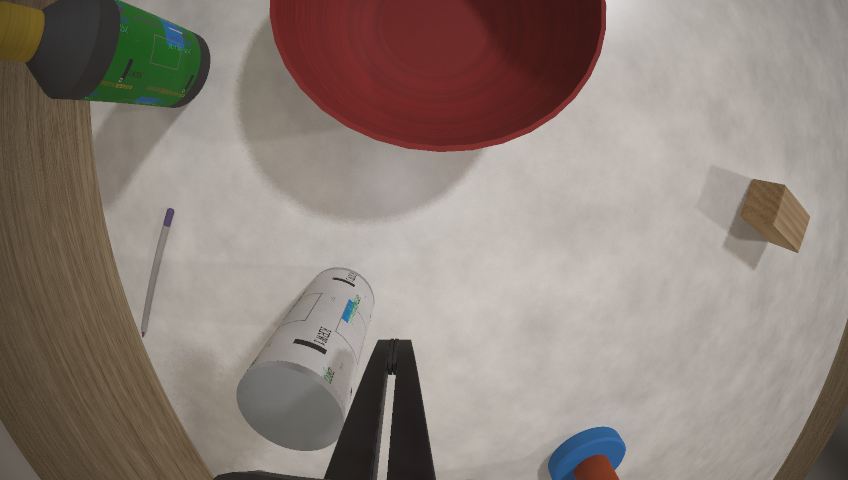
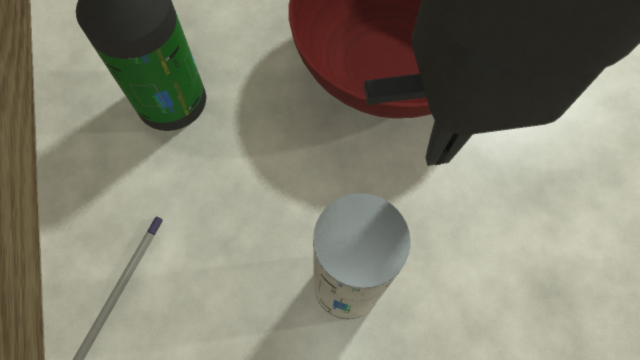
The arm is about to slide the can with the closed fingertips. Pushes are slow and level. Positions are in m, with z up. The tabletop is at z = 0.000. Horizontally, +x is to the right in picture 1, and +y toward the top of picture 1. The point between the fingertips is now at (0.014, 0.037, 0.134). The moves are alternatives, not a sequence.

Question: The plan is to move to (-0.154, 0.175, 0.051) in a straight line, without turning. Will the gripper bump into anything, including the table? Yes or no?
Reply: Yes

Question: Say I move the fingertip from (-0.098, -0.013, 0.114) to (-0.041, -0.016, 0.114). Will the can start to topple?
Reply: Yes

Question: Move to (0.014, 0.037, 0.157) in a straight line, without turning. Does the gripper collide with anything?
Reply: No

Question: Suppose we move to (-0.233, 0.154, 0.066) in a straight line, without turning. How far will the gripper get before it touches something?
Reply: All the way
